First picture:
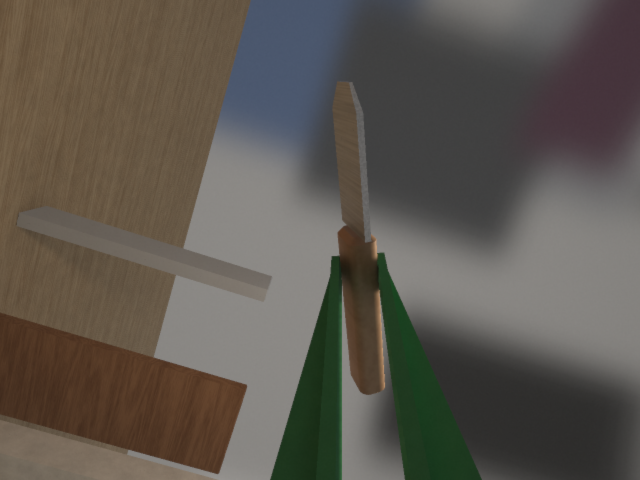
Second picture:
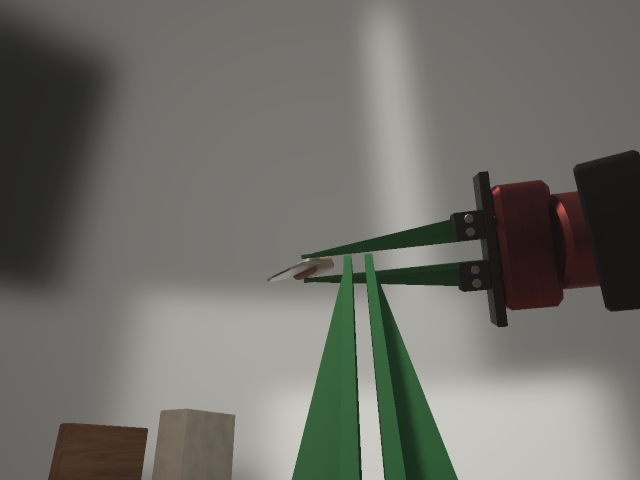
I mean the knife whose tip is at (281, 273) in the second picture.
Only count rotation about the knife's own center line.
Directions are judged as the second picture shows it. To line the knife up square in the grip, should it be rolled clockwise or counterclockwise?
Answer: Clockwise
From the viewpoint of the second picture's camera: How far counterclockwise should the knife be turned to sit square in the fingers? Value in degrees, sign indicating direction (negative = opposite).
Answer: -19
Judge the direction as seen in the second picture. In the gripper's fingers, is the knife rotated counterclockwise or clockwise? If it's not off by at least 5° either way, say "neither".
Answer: Counterclockwise
